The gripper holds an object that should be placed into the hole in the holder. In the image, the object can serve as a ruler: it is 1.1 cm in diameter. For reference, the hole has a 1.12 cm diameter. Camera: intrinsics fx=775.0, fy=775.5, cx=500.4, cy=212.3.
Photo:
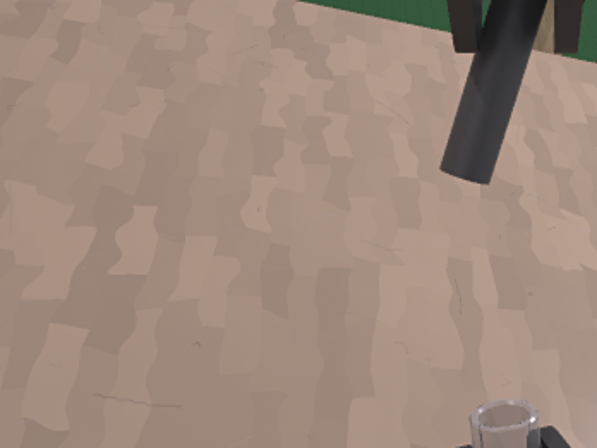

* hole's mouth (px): (503, 413)
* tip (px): (464, 176)
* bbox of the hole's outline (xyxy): [477, 401, 528, 425]
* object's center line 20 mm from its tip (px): (493, 83)
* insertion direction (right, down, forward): [0.10, 0.97, 0.20]
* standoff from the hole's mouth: 52.7 mm
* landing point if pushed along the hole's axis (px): (490, 409)
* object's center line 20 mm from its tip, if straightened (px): (453, 79)
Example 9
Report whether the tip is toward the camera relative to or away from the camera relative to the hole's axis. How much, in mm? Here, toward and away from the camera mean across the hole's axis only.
2.4 mm away
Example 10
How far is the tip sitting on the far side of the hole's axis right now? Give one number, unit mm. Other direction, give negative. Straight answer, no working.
2.4
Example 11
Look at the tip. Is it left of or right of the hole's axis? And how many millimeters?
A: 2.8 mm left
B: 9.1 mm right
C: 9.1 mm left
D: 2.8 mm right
A
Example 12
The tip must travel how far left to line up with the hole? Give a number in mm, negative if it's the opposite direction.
-2.8
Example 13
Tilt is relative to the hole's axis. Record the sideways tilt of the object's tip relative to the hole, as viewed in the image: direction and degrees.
Left, 23.4°
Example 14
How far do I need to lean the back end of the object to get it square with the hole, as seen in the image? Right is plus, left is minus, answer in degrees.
-23.4°
